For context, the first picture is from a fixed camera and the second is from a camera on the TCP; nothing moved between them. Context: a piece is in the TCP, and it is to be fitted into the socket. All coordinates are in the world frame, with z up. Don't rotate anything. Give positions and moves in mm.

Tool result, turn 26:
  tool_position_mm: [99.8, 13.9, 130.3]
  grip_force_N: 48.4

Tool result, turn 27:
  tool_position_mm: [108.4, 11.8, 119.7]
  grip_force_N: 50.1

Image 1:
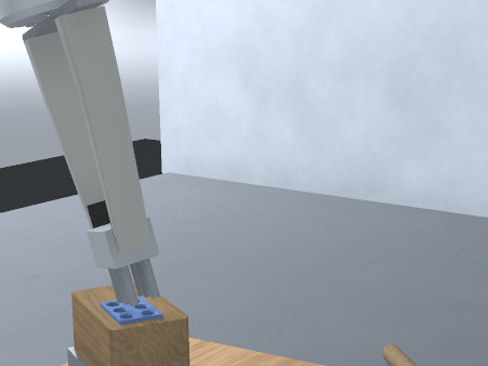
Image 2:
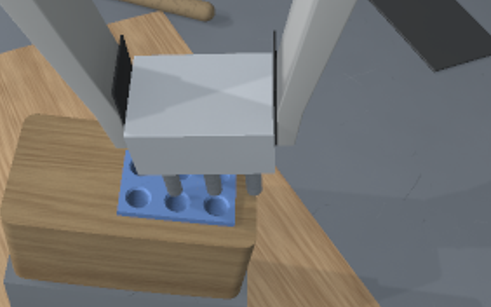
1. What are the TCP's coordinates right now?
[108.4, 11.8, 119.7]
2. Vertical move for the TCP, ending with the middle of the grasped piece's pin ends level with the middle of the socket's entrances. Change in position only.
[0.0, 0.0, -7.4]
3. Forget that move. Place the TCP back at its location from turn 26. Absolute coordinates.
[99.8, 13.9, 130.3]
